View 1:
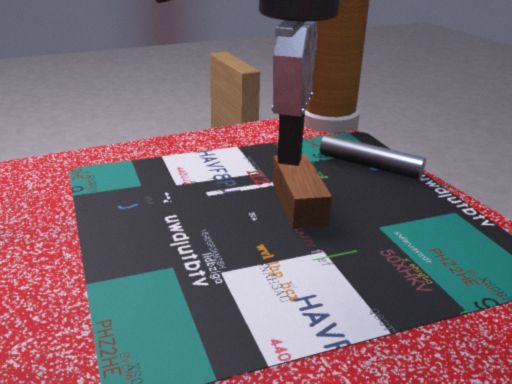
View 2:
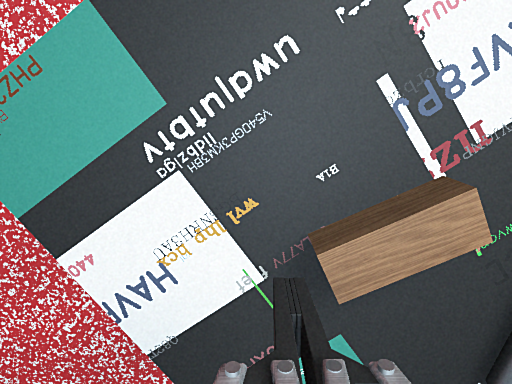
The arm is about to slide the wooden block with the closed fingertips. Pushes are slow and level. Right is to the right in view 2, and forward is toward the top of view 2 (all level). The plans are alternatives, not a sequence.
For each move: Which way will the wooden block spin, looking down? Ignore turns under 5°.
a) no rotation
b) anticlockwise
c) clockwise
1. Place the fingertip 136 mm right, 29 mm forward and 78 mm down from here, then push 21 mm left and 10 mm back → a
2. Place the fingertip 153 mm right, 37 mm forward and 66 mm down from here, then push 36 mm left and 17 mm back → a
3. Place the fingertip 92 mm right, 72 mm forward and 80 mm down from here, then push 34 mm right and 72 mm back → c
